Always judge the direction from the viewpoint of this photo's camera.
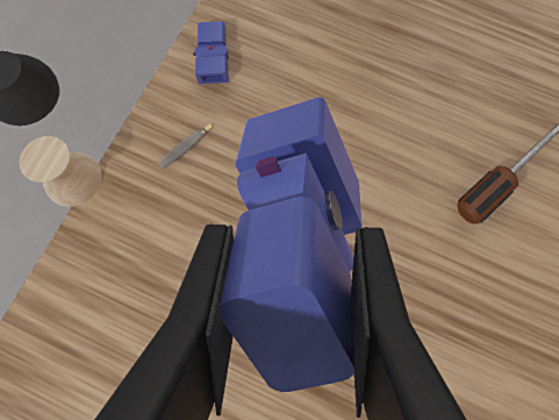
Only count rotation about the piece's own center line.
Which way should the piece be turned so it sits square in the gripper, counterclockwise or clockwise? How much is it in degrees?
22° clockwise
